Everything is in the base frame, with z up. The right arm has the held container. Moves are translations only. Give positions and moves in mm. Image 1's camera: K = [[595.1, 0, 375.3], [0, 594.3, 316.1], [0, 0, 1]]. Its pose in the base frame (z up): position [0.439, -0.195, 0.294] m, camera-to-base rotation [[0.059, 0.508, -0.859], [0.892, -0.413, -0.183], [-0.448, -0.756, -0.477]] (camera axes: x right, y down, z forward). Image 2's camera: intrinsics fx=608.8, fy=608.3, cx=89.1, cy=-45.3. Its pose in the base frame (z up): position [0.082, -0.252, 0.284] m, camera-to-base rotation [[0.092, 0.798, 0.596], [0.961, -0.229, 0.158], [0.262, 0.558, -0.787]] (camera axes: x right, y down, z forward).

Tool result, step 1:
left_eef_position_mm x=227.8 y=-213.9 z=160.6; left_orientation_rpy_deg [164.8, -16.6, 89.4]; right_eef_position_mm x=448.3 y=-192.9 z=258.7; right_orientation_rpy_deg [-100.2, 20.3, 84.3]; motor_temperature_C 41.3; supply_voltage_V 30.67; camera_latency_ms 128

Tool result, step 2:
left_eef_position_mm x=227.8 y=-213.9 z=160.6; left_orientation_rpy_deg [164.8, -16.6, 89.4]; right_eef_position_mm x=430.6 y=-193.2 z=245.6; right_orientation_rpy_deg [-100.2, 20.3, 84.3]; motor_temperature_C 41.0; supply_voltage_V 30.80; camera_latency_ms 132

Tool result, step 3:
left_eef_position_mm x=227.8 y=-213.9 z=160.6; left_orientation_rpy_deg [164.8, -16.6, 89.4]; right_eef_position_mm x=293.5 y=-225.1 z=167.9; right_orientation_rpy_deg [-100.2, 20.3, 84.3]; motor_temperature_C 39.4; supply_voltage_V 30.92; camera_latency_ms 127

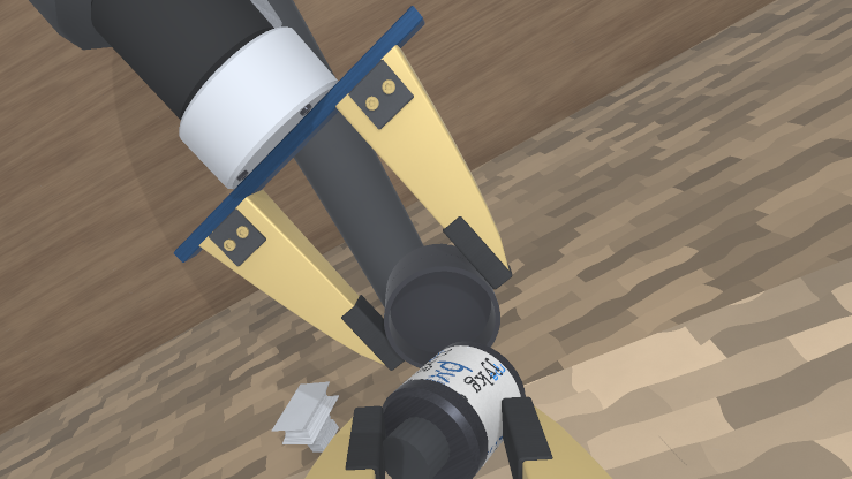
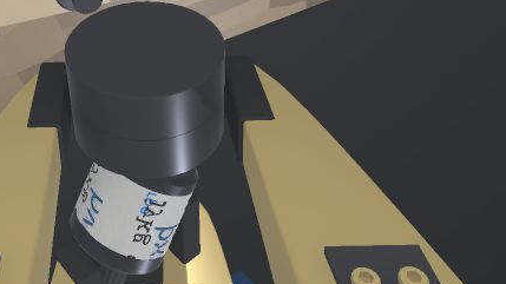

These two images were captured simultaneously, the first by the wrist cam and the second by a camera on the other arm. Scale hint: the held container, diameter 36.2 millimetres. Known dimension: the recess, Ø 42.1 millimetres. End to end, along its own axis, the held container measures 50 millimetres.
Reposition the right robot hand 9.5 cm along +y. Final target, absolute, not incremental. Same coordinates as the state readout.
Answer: x=293.5 y=-130.1 z=167.9
